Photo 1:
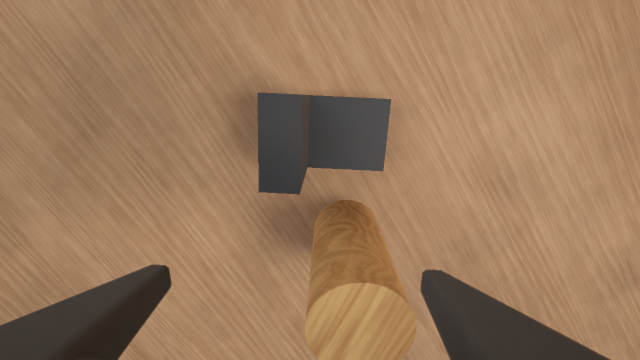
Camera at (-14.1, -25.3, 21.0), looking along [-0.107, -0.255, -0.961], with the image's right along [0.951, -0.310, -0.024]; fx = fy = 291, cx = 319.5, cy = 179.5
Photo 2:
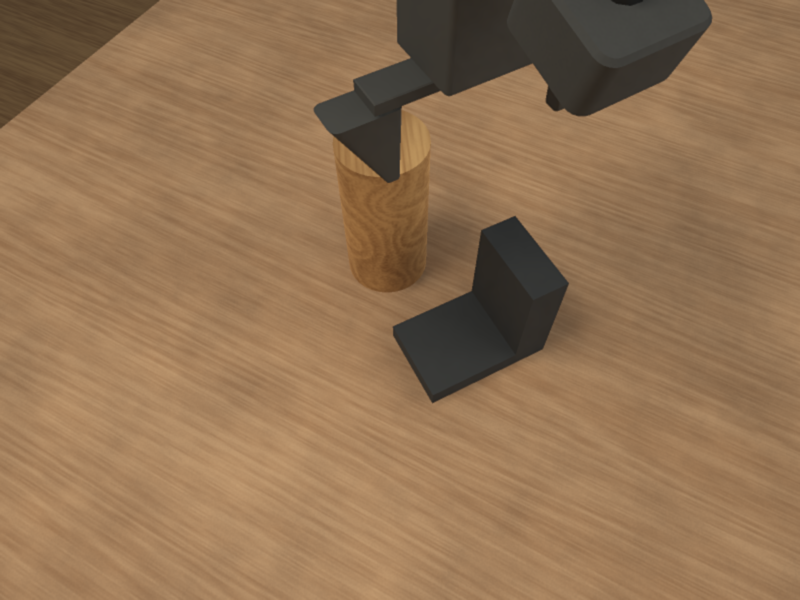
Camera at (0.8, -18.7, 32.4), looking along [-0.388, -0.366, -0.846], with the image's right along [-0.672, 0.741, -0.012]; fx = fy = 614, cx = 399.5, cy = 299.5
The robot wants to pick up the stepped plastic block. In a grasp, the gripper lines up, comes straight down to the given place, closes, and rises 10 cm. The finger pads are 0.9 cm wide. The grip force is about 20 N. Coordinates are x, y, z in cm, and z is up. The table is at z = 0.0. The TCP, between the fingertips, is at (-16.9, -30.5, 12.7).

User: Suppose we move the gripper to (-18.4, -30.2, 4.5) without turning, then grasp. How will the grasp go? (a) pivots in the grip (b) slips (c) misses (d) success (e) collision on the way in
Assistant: c

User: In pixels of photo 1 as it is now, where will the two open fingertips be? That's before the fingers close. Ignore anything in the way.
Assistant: (216, 198) and (353, 199)

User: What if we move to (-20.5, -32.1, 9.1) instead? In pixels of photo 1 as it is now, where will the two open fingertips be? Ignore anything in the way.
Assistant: (158, 278) and (330, 281)

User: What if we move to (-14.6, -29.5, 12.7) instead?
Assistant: (222, 231) and (487, 235)

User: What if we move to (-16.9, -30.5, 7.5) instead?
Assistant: (224, 214) and (388, 217)

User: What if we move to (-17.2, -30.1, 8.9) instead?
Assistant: (204, 220) and (386, 223)

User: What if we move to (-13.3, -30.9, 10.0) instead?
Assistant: (286, 224) and (489, 227)

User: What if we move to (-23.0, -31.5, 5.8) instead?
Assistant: (145, 247) and (285, 250)

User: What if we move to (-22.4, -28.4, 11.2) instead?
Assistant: (39, 243) and (252, 247)
